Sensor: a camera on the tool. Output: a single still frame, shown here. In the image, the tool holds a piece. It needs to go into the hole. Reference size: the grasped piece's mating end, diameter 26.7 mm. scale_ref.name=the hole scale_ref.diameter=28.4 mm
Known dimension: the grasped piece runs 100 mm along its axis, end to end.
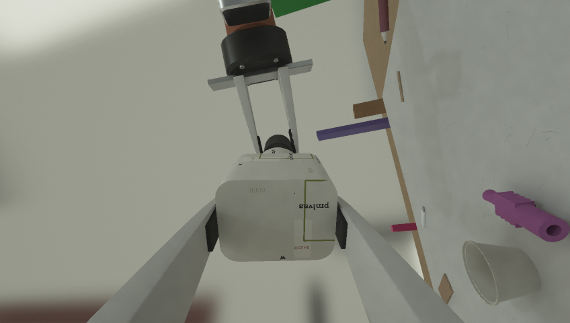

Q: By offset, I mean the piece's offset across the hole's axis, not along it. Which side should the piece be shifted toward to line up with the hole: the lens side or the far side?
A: the far side
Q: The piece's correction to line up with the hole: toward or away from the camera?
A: Away
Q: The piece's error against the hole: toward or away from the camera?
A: Toward
